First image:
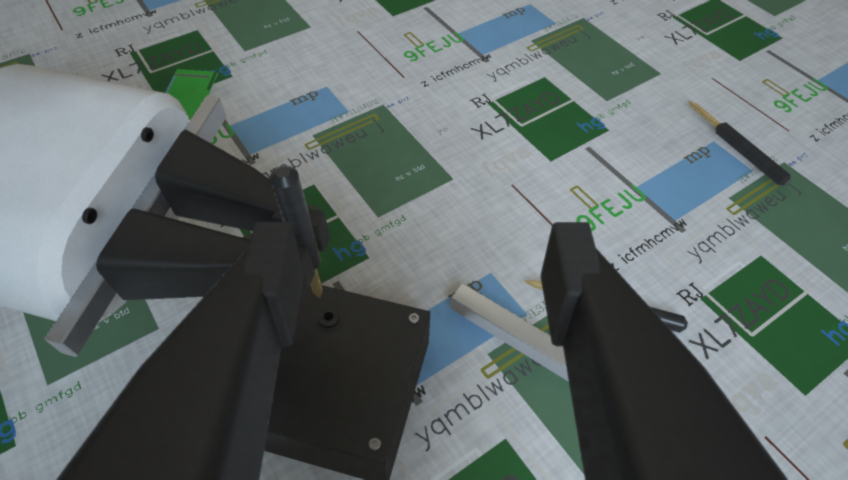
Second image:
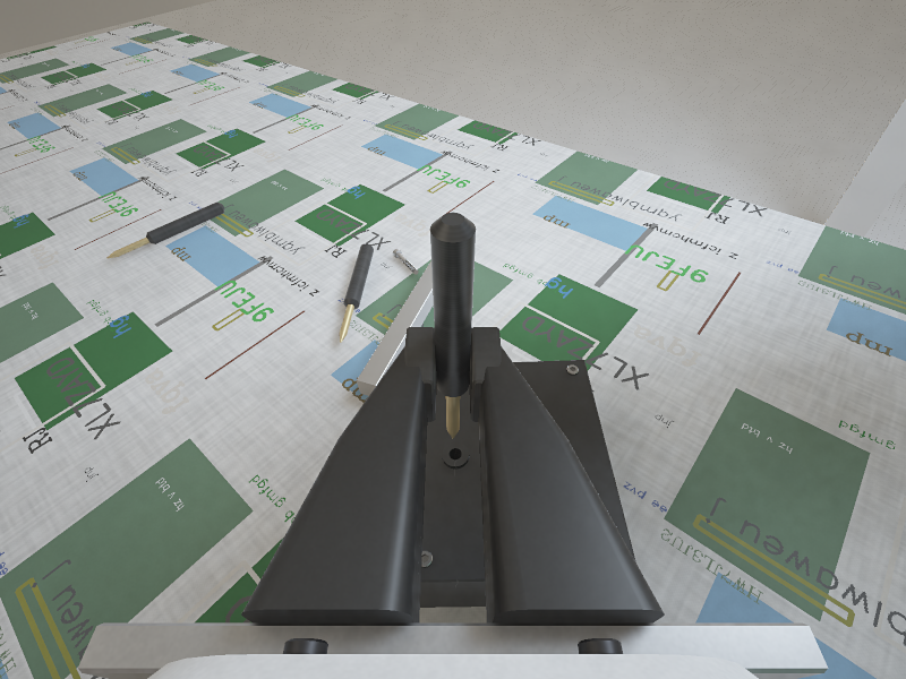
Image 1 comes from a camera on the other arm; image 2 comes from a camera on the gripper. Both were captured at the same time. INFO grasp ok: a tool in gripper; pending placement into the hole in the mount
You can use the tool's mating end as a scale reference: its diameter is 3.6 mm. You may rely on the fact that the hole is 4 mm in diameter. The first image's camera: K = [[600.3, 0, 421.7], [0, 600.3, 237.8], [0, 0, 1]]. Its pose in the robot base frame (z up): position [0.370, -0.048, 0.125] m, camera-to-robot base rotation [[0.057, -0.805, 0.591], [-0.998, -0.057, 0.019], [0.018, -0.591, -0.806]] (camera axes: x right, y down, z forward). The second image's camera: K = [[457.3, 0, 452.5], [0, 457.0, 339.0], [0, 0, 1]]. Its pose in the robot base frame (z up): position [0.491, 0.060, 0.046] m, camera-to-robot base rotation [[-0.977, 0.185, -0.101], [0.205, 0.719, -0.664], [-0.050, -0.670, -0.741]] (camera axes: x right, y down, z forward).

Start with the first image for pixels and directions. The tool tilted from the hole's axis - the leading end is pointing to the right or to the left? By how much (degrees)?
2° right
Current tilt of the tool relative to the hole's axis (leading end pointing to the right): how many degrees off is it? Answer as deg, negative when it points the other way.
2
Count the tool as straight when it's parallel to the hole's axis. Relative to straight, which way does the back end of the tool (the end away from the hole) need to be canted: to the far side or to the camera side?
Far side
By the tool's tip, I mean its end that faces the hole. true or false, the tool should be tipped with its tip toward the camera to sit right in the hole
true
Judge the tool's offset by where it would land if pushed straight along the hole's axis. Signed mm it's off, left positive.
1.6 mm
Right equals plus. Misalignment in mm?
-1.6 mm
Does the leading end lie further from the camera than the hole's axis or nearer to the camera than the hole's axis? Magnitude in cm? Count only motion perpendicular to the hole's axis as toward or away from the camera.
0.11 cm further
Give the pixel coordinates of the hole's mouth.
(328,316)
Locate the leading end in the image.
(319,297)
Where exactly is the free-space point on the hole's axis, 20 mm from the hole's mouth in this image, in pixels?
(322,289)
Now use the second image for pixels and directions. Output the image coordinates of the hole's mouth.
(455,453)
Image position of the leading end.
(452,437)
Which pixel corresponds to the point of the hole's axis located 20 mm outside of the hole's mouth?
(452,419)
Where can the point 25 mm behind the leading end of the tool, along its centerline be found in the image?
(452,386)
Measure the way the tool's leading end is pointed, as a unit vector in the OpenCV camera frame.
[0.00, 0.67, 0.74]
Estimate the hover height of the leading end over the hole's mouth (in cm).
1.34
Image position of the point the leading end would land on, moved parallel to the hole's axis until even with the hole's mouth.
(455,459)
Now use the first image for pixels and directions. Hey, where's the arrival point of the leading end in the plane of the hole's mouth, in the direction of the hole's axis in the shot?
(323,314)
